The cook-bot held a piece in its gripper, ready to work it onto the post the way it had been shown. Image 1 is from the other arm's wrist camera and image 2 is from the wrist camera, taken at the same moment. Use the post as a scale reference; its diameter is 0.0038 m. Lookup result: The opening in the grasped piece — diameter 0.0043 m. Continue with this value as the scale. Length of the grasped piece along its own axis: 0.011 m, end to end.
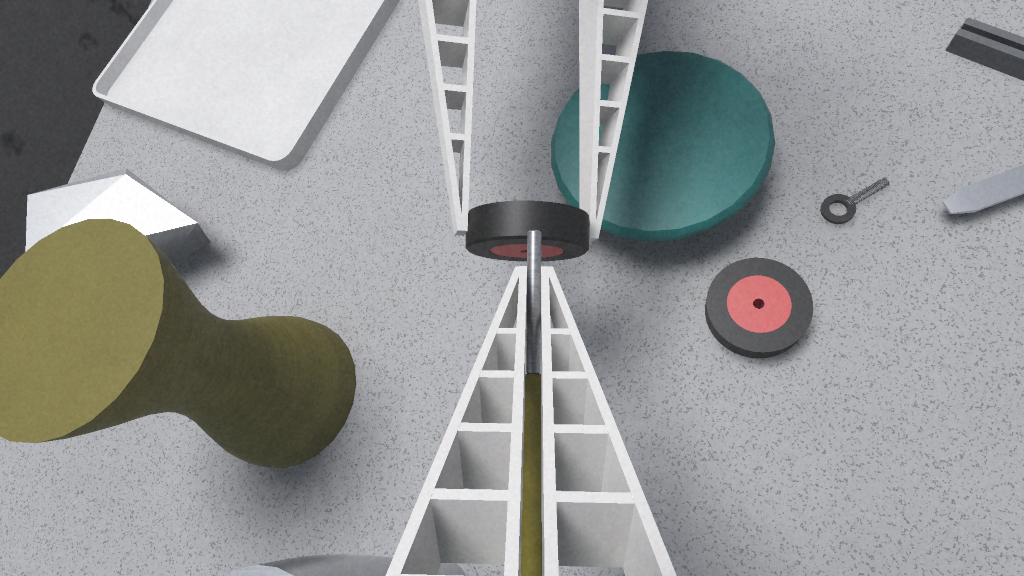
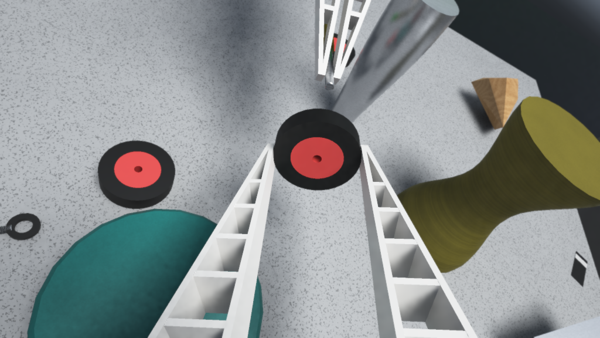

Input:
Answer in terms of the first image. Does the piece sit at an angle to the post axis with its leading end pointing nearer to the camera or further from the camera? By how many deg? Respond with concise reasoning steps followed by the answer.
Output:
Leading end at [526, 251]
10 mm back along its center line: [527, 220]
If it were straight, that would be at [527, 220]
The difference has a component of 0.0 px nearer to the camera
At about 0.76 px/mm, that's 0.0 / 0.76 = 0.0 mm
Its tail end leans asin(0.0 / 10) = 0° that way
Answer: 0°
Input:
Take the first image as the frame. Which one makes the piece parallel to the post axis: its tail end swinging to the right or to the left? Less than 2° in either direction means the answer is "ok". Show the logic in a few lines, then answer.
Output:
Leading end at [526, 251]
10 mm back along its center line: [527, 220]
If it were straight, that would be at [527, 220]
The difference has a component of 0.3 px to the right
At about 3.11 px/mm, that's 0.3 / 3.11 = 0.1 mm
Its tail end leans asin(0.1 / 10) = 1° that way, so its leading end points to the left
Answer: ok
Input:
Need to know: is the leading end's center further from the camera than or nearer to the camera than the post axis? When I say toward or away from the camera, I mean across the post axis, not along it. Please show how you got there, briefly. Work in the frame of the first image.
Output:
The first image: leading end at [526, 251], post at [534, 231]
The second image: leading end at [317, 143], post at [329, 86]
Let g be the gap along the axis, d the offset away from the first image's camera, and s the offset to the right in the first image
s ≈ -2.1 mm
In the first image it looks -6.4 mm out along the axis: 0.97 g - 0.23 d = -6.4
In the second image it looks 25.9 mm out along the axis: 0.47 g + 0.85 d - 0.25 s = 25.9
Solving: g = 0.4 mm, d = 29.6 mm
Answer: Further
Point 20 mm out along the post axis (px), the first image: [535, 159]
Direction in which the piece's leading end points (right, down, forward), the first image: [-0.02, 0.99, -0.13]
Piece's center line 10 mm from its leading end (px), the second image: [317, 157]
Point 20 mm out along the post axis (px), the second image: [330, 112]
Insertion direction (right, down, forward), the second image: [0.05, -0.66, 0.75]
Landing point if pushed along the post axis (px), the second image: [317, 143]
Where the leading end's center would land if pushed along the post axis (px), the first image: [526, 252]
